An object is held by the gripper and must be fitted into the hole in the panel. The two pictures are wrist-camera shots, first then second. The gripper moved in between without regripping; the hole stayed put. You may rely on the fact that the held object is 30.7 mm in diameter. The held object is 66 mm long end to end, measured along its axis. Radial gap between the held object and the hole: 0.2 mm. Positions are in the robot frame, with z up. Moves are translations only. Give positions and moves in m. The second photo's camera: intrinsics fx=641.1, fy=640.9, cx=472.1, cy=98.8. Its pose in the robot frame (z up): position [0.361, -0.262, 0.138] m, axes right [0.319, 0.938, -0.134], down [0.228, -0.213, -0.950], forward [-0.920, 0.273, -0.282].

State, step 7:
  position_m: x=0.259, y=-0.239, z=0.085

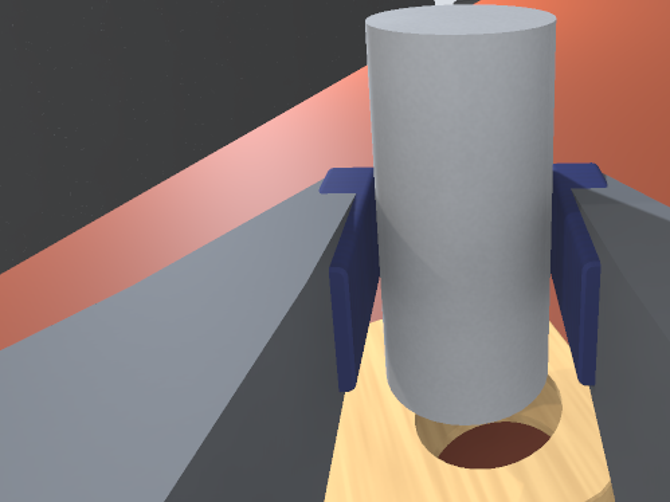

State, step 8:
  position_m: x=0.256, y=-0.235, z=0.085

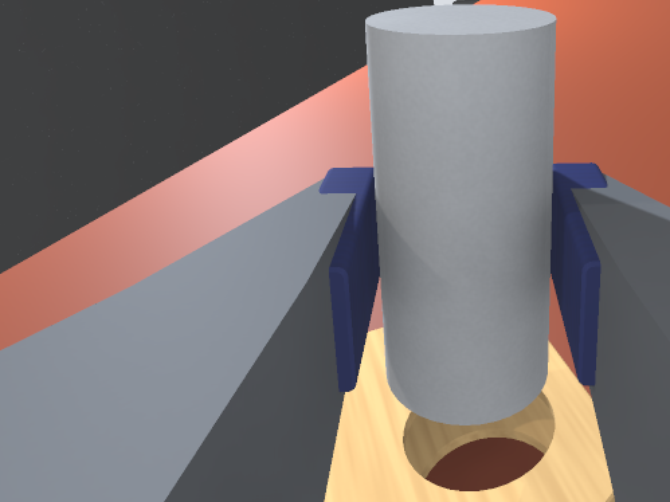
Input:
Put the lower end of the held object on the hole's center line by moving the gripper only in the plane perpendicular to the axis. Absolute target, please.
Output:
x=0.253, y=-0.234, z=0.085
